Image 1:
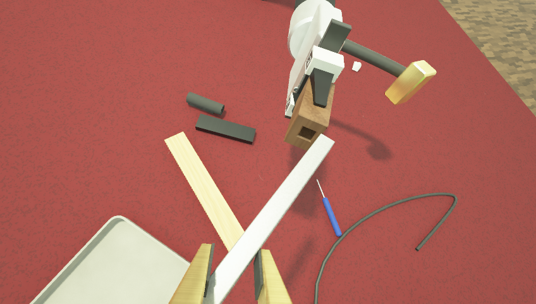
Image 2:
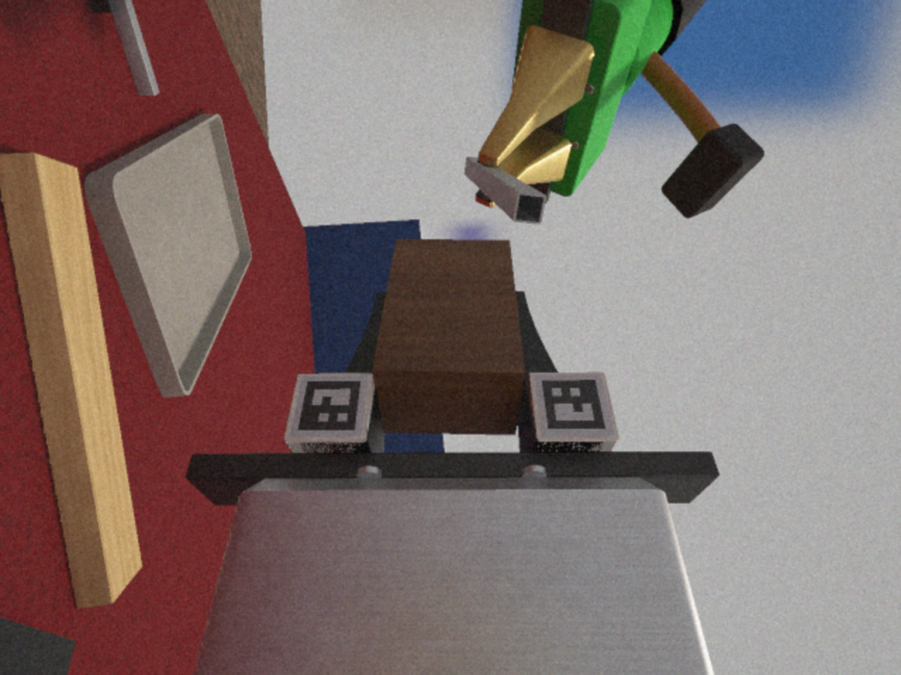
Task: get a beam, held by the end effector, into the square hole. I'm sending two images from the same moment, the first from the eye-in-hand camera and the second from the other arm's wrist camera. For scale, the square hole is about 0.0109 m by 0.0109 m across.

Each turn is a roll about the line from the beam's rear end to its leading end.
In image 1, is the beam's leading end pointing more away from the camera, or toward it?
Away

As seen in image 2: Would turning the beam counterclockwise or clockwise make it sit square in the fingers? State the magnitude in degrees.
Counterclockwise, 11°

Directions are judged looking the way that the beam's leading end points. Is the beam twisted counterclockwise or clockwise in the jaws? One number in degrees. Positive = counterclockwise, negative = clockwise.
11

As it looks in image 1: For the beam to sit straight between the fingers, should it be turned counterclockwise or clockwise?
Clockwise
